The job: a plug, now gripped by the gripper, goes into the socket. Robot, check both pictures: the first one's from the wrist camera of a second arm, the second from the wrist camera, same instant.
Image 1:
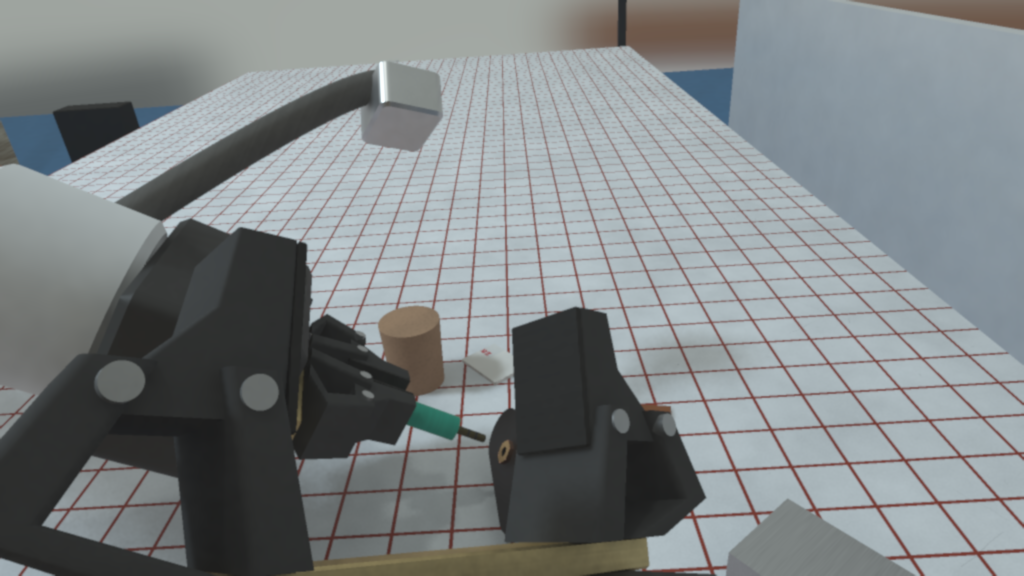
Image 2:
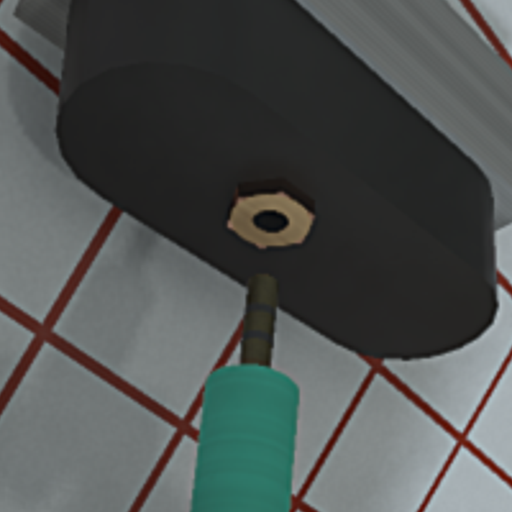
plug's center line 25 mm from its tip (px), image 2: (243, 481)
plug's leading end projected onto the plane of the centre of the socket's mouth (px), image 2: (266, 208)
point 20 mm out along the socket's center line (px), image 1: (462, 436)
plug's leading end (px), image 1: (484, 439)
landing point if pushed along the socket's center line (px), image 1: (504, 446)
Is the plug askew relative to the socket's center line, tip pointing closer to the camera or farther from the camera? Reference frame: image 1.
closer
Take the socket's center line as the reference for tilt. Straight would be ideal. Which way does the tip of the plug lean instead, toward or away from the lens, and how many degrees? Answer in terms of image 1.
Toward the lens, 3°
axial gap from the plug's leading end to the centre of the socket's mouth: 9.8 mm
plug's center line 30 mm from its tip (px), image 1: (419, 416)
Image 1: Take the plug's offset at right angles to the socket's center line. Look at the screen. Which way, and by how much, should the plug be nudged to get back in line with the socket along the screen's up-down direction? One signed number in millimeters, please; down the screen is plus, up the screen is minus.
+2.2 mm
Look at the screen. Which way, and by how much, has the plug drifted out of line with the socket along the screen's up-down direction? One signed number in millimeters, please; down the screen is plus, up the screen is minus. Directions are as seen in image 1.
-2.2 mm
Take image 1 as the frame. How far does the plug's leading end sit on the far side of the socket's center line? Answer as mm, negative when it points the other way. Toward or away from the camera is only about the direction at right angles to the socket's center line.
+0.9
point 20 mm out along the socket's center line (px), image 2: (265, 370)
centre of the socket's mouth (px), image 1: (503, 451)
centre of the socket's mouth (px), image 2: (270, 221)
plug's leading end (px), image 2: (263, 280)
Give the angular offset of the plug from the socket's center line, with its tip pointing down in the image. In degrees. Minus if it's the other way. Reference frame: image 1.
-1
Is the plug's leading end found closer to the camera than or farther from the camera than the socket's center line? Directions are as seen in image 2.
closer
